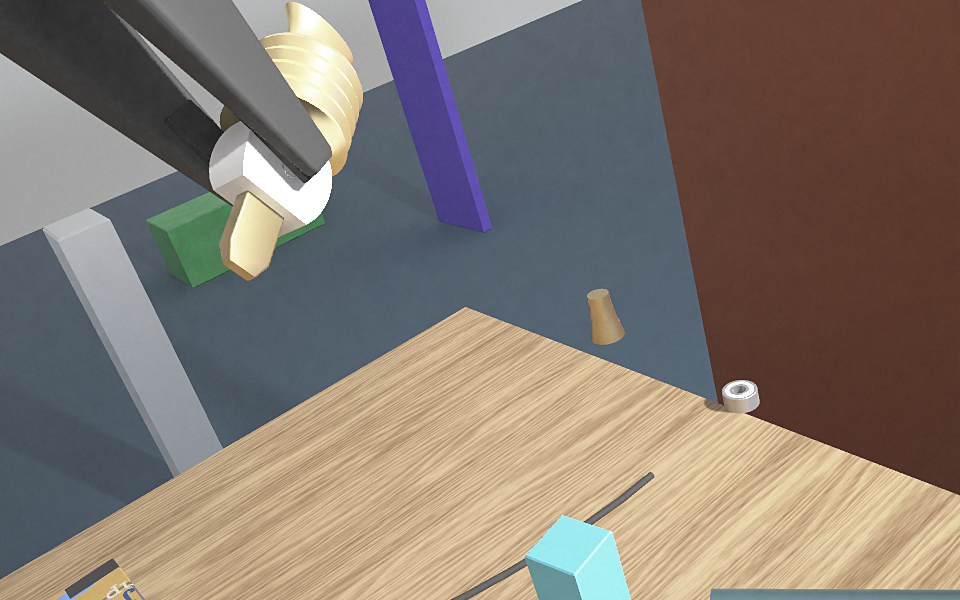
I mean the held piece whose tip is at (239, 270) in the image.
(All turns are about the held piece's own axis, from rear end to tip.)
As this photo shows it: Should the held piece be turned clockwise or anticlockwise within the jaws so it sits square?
anticlockwise
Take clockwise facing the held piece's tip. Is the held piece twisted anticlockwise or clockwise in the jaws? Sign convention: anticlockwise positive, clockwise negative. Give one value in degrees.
-10
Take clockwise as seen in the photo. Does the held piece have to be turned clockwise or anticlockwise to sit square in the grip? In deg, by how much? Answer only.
10° anticlockwise
